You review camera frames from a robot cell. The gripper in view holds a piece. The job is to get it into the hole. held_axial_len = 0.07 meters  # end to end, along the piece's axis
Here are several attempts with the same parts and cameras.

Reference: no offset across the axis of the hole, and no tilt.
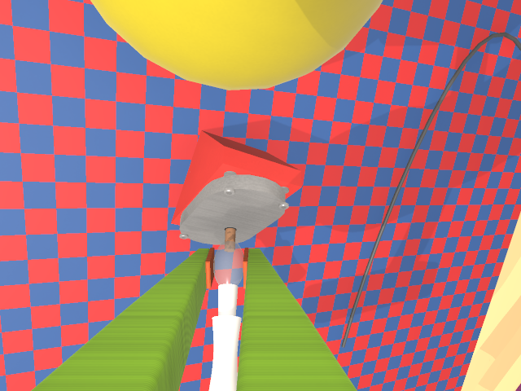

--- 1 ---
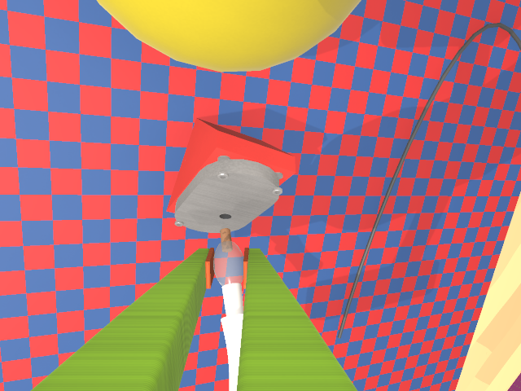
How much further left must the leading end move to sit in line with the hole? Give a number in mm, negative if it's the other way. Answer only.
+0.2
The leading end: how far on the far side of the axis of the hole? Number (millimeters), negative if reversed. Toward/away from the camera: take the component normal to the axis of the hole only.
+2.2
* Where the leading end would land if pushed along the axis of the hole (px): (225, 218)

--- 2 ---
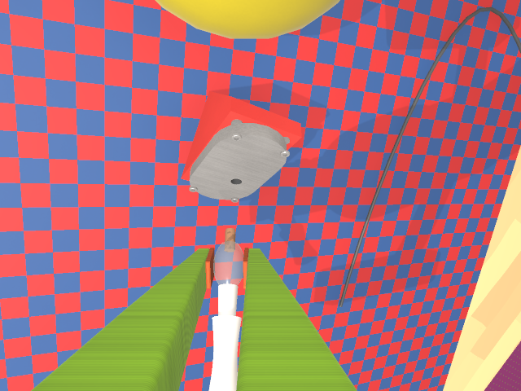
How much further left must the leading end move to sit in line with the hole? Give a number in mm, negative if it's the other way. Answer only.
-1.9
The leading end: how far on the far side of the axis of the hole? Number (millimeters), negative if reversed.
-2.7
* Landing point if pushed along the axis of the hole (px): (232, 178)

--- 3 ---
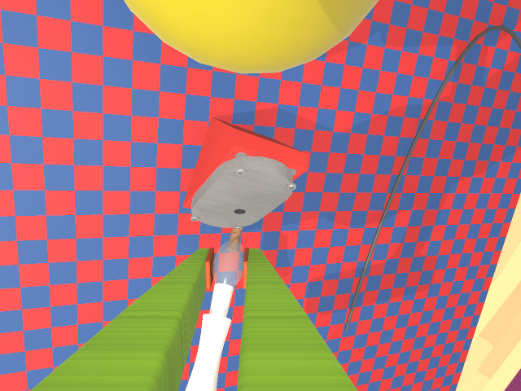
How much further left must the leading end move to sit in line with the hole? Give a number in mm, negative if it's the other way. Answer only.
-1.2
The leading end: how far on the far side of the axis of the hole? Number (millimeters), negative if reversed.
-3.9
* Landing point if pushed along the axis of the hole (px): (237, 208)

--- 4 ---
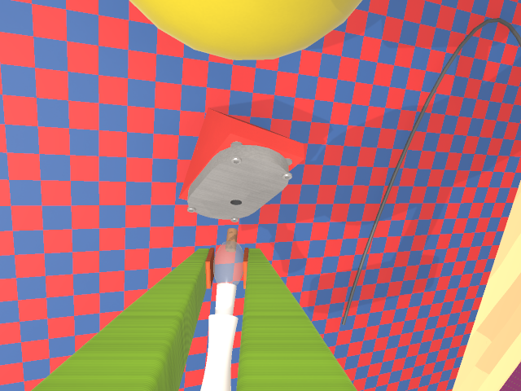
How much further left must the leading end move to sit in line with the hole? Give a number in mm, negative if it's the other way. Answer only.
-1.2
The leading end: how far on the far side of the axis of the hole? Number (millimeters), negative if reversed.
-0.9
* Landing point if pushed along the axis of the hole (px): (233, 201)

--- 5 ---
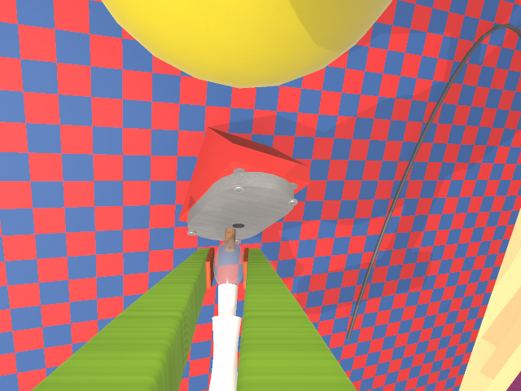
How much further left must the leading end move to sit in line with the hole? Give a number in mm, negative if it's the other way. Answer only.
-3.7
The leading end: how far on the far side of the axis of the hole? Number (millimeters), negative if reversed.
+0.4
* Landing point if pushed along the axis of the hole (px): (230, 226)

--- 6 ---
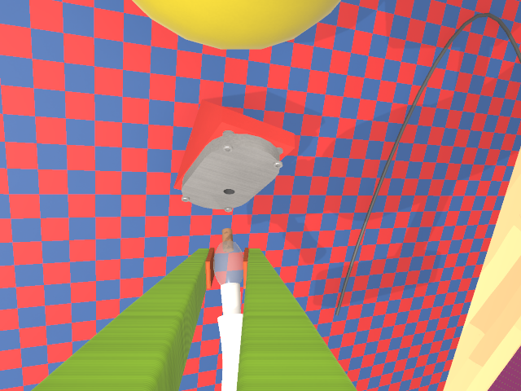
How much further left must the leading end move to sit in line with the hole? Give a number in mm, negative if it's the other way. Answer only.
-0.1
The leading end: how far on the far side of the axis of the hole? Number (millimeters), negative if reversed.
-2.2
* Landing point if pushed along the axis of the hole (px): (228, 189)

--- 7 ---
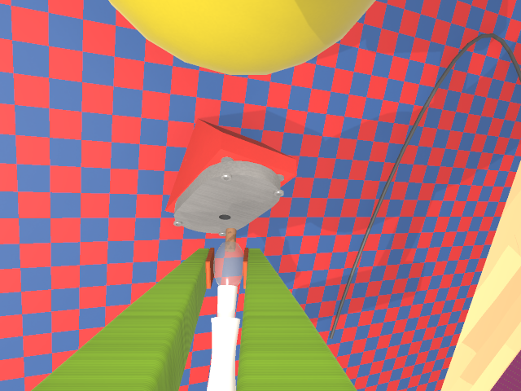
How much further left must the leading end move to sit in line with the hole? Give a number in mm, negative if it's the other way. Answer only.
+3.3
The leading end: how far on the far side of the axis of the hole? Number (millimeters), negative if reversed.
+0.1
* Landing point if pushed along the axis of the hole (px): (231, 217)
